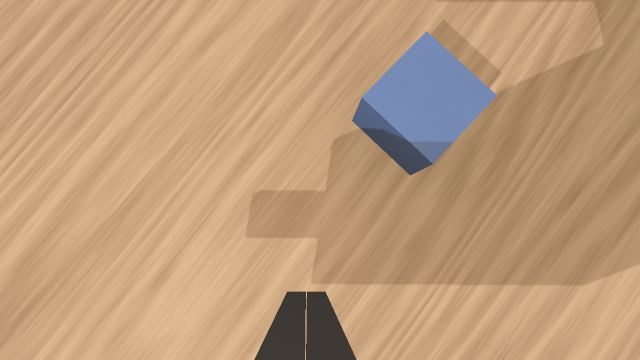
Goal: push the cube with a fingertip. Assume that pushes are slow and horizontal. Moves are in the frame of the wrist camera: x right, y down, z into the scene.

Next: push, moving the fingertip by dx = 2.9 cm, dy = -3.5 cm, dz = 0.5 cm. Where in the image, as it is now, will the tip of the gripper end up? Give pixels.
(427, 153)

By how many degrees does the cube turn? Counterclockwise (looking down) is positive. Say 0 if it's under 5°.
22

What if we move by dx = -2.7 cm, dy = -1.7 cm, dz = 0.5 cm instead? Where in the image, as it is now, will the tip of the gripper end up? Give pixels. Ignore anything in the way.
(194, 229)

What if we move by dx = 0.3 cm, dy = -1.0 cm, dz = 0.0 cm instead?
(318, 260)
